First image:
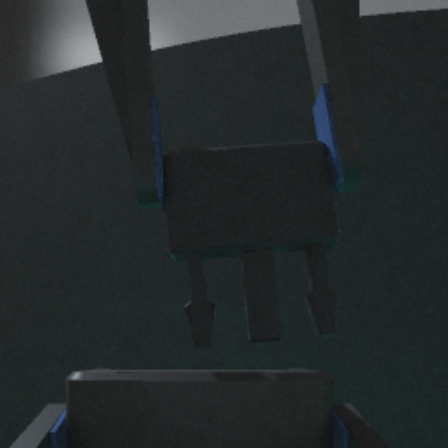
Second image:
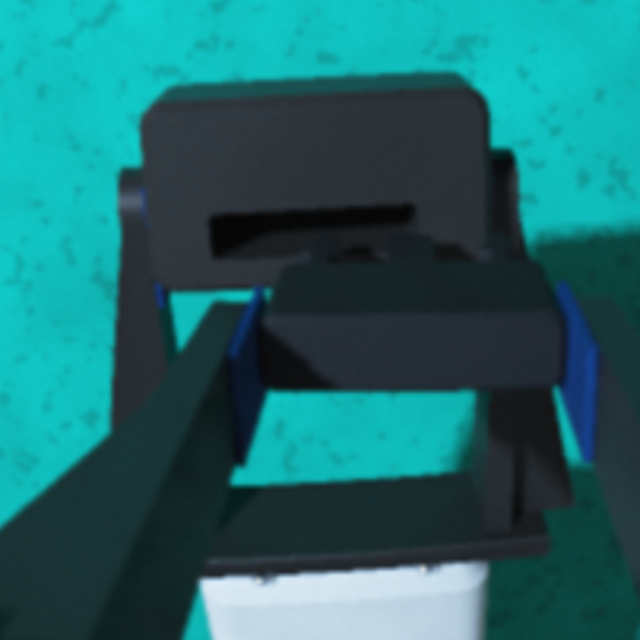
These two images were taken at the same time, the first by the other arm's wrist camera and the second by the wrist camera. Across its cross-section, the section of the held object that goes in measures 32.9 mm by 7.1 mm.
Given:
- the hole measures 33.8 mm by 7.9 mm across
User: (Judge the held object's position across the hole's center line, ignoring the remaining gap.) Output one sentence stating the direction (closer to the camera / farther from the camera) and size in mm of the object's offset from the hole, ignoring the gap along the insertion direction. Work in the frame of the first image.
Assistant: The object is 2.1 mm closer to the camera.
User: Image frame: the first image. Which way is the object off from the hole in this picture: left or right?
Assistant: right
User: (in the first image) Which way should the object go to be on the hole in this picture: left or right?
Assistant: left
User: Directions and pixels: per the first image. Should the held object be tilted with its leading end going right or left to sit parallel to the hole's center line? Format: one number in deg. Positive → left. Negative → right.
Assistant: 5.2
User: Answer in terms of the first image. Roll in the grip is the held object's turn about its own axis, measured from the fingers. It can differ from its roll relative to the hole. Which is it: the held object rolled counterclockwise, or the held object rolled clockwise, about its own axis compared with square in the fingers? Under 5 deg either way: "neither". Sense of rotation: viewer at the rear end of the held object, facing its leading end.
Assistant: neither
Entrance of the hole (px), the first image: (194, 372)
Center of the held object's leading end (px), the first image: (264, 341)
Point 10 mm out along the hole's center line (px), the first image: (194, 326)
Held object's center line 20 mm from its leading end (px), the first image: (255, 250)
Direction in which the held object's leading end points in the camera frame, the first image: [0.09, 0.99, -0.11]
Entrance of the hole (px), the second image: (313, 232)
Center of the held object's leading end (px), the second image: (410, 255)
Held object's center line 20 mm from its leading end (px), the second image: (411, 295)
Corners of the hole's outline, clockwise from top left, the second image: (207, 213), (417, 202), (419, 249), (211, 261)
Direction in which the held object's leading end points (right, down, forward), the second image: [-0.01, -0.15, 0.99]
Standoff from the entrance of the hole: 6.5 mm
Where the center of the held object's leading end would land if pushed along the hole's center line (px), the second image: (407, 243)
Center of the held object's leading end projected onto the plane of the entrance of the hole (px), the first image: (264, 372)
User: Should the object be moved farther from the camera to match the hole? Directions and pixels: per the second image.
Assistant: No
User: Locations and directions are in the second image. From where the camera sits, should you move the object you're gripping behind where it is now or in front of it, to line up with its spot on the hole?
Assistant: In front
